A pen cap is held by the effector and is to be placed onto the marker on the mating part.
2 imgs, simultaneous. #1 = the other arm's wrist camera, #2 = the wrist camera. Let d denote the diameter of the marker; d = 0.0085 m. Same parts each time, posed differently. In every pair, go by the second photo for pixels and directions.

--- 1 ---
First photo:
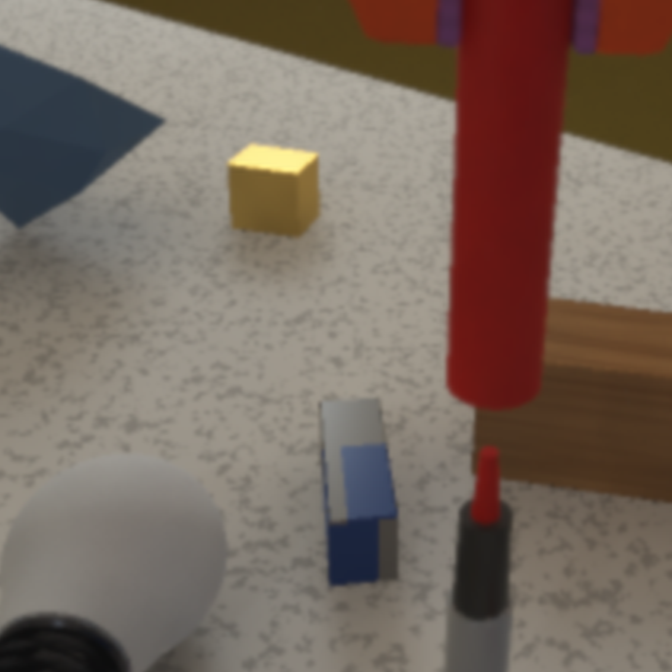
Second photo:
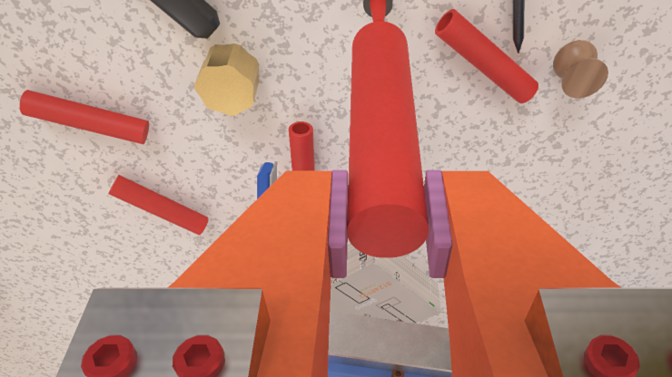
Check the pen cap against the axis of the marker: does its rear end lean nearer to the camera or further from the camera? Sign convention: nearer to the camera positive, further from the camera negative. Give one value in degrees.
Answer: 0
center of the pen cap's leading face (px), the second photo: (379, 47)
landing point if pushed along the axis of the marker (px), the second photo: (378, 24)

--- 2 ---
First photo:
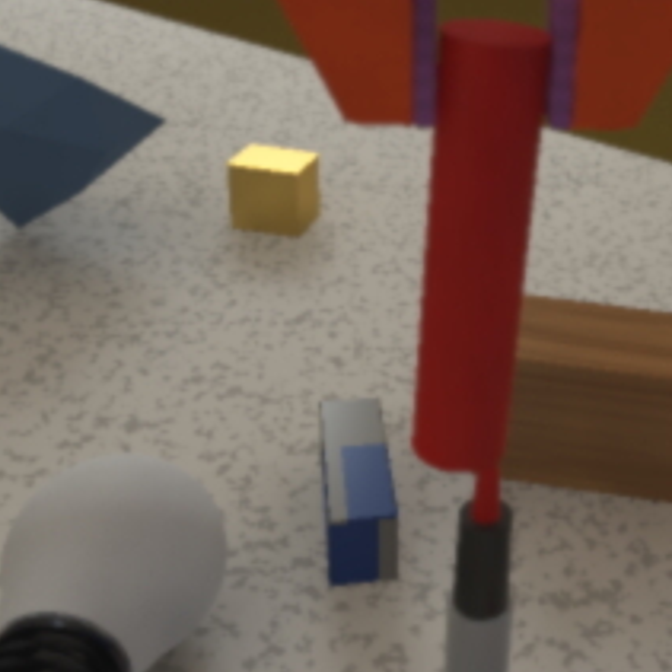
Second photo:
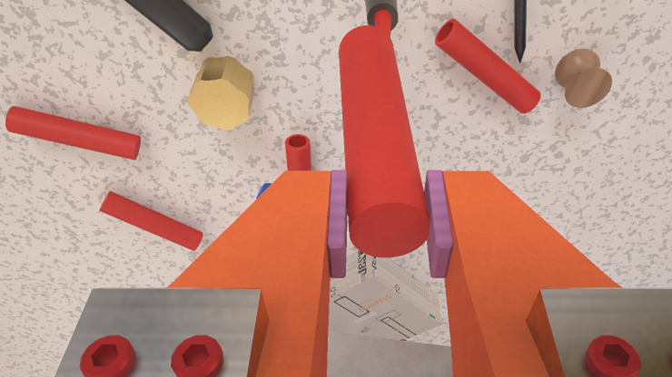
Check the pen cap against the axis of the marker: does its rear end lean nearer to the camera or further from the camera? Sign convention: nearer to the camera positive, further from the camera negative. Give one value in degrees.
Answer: +1
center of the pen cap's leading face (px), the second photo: (366, 51)
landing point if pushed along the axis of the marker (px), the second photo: (365, 46)

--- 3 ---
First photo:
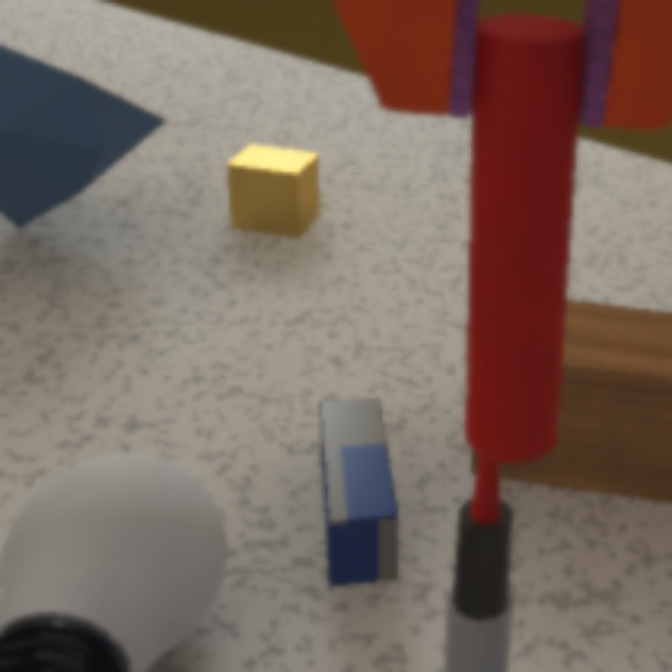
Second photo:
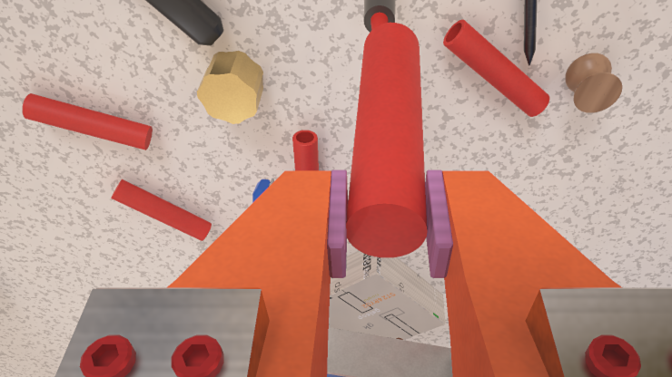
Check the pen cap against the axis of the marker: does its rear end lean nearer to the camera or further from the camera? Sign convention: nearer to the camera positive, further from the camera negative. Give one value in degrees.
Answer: +1
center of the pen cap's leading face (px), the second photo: (391, 48)
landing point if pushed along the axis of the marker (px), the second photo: (391, 43)

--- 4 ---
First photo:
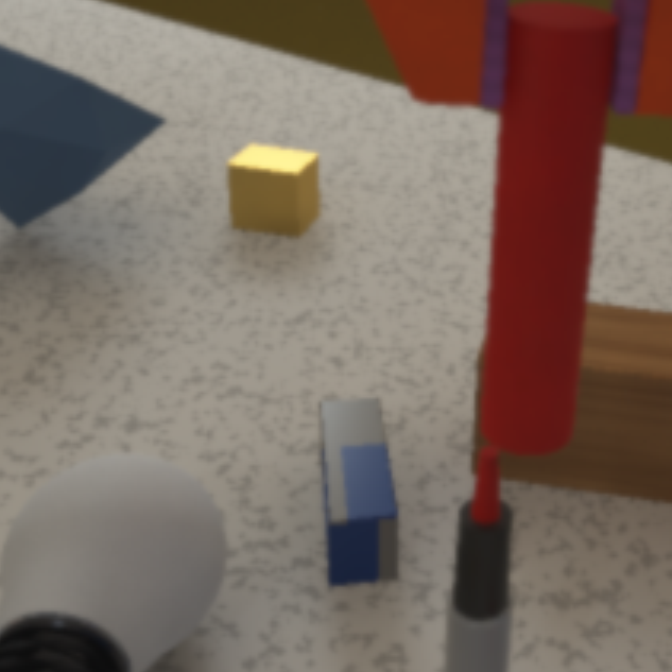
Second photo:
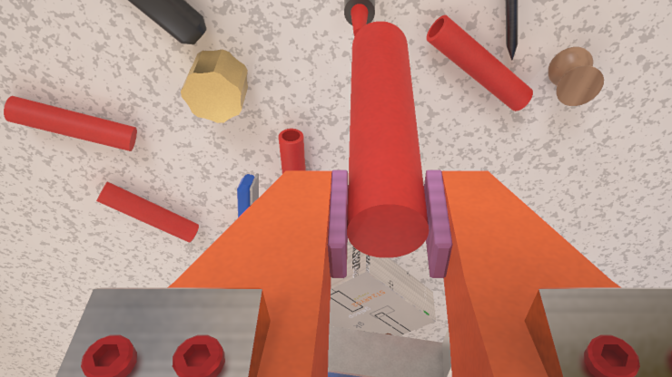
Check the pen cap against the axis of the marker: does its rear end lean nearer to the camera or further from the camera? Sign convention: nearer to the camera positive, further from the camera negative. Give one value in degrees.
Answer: 0
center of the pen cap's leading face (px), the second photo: (379, 47)
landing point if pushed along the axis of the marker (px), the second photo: (379, 37)

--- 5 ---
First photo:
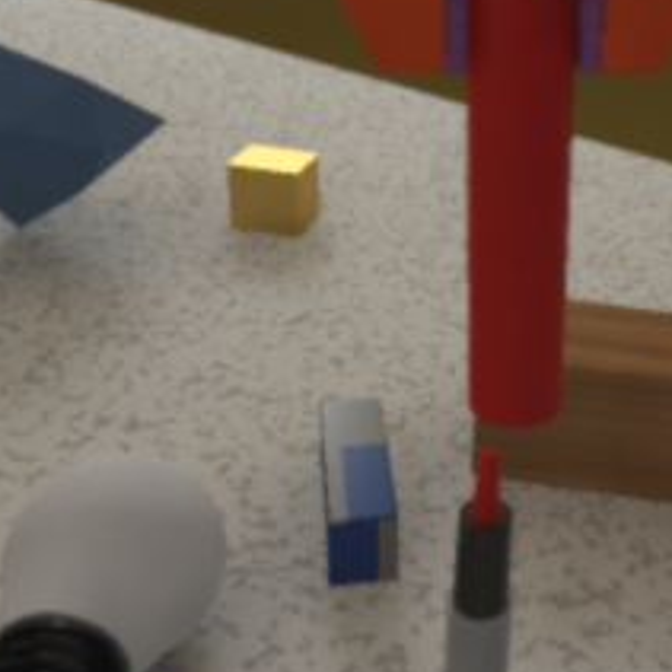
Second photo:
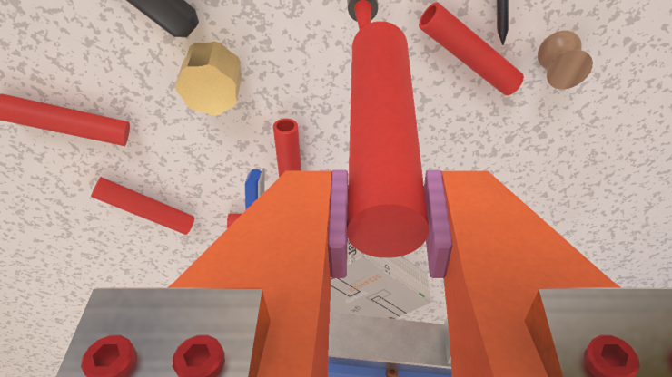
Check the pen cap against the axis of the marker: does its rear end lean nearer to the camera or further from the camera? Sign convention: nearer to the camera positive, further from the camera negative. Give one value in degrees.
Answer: +2
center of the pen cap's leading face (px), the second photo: (379, 47)
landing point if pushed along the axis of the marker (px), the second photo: (377, 29)
